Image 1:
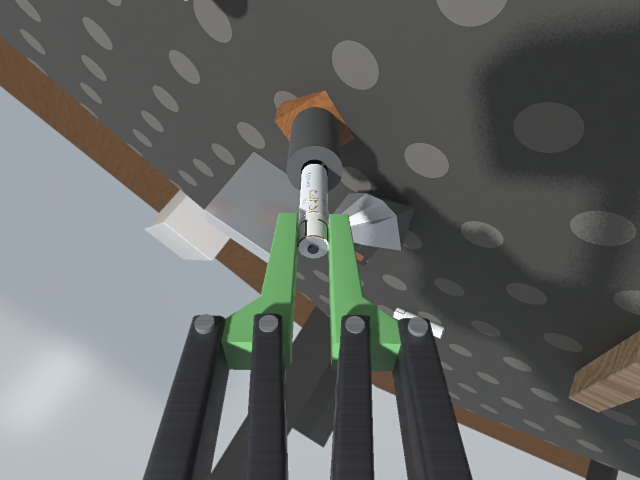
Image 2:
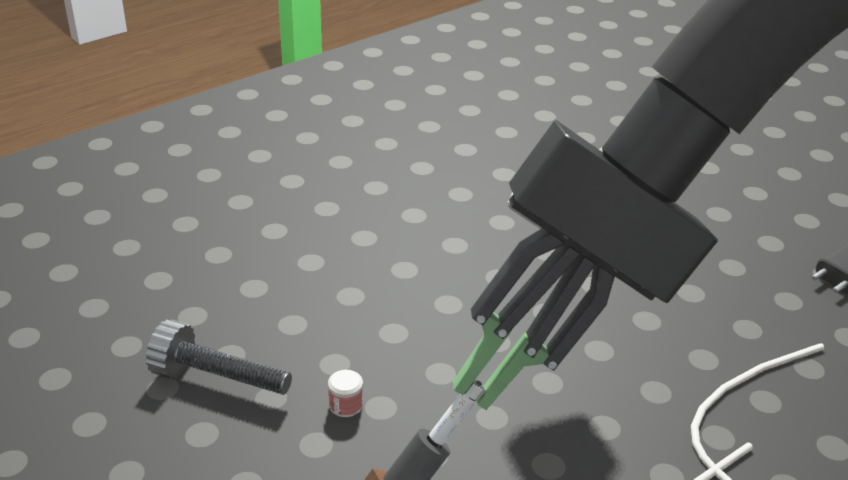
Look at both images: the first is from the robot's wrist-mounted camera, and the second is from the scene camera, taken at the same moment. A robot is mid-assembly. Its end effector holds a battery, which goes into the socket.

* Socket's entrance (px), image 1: [314, 171]
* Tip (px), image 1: [314, 174]
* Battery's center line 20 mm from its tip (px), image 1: [313, 203]
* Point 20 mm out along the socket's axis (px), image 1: [314, 200]
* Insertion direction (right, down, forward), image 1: [0.00, -0.67, 0.74]
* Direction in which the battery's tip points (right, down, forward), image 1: [0.00, -0.67, 0.74]
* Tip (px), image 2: [436, 439]
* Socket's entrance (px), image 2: [434, 442]
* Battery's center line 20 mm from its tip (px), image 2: [455, 414]
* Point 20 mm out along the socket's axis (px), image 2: [453, 417]
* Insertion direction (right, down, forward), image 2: [-0.57, 0.79, 0.24]
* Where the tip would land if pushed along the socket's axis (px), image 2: [434, 442]
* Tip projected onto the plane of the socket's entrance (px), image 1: [314, 171]
